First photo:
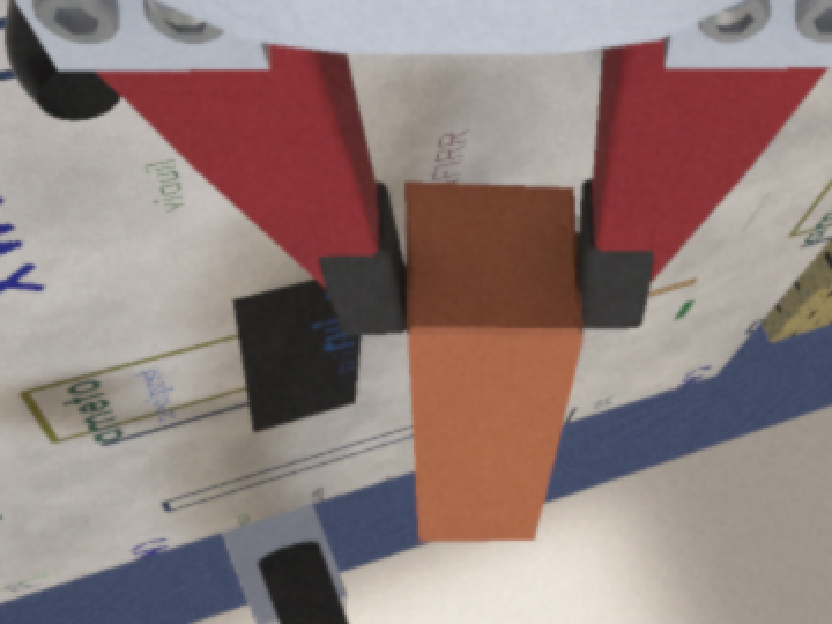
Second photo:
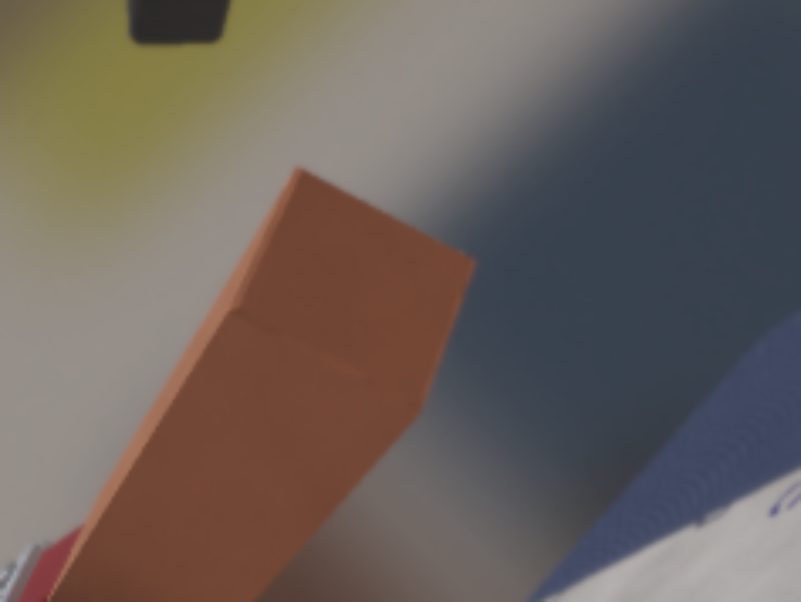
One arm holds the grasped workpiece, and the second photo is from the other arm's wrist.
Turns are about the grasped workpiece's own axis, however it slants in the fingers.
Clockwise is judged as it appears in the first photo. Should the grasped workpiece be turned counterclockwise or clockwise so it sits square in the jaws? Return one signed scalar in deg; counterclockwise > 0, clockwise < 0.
-0.2
